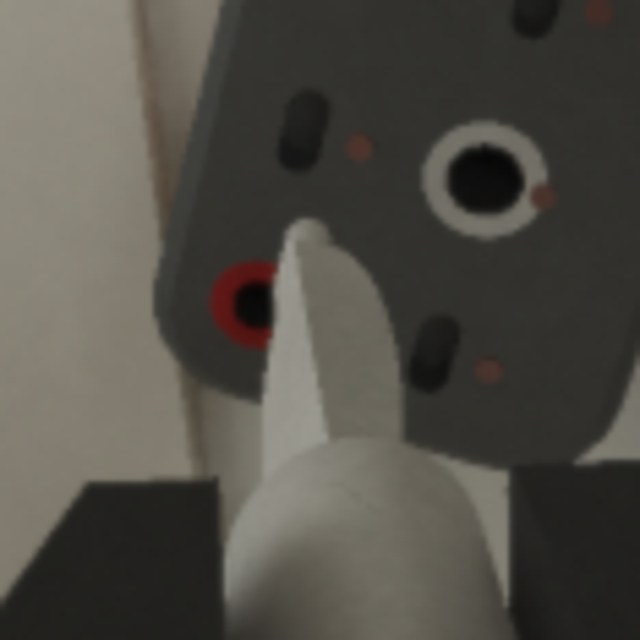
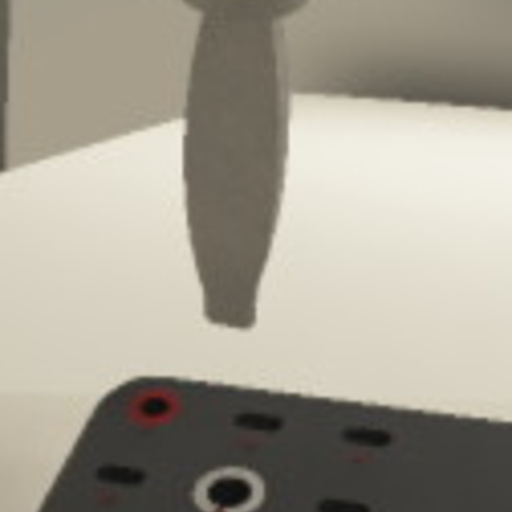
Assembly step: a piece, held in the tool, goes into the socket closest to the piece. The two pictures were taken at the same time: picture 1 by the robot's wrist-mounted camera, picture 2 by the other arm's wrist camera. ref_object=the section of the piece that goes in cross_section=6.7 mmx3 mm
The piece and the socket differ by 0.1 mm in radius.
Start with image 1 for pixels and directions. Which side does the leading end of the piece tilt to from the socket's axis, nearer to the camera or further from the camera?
Further

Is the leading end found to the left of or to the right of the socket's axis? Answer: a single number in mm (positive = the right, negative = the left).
2.7

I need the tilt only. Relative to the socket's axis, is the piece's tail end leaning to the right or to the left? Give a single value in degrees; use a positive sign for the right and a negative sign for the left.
8

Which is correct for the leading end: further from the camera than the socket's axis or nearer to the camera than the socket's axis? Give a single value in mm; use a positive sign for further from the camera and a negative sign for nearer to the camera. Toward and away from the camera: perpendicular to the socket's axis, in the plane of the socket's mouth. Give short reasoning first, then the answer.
Image 1: leading end at [301, 264], socket at [303, 131]
Image 2: leading end at [229, 318], socket at [258, 421]
Let g be the gap along the axis, d the offset away from image 1's camera, and s the offset to the right in image 1
s ≈ 2.7 mm
In image 1 it looks 8.7 mm out along the axis: 0.37 g + 0.93 d - 0.02 s = 8.7
In image 2 it looks 13.2 mm out along the axis: 0.76 g + 0.23 d - 0.61 s = 13.2
Solving: g = 19.0 mm, d = 1.9 mm
Final answer: 1.9

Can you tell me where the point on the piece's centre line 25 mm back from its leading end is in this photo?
[324, 394]

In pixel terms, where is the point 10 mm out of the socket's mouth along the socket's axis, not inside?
[287, 179]

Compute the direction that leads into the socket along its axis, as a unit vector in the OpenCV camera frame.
[0.17, -0.35, 0.92]

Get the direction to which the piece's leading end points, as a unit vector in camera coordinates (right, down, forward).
[0.00, -0.25, 0.97]

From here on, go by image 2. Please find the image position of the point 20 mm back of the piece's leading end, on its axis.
[234, 199]

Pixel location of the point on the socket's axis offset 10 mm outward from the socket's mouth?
[254, 364]

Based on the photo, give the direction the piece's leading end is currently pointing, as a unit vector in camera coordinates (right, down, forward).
[-0.03, 0.66, 0.75]

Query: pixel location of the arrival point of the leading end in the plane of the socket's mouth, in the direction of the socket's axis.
[239, 432]

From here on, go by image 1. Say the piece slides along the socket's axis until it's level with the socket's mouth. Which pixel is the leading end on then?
[331, 163]

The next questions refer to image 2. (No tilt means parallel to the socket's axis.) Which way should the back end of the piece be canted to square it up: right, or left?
It should be canted left.

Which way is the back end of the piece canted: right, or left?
It's canted right.

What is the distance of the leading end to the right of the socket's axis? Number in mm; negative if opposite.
-2.7

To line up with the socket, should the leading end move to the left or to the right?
Right
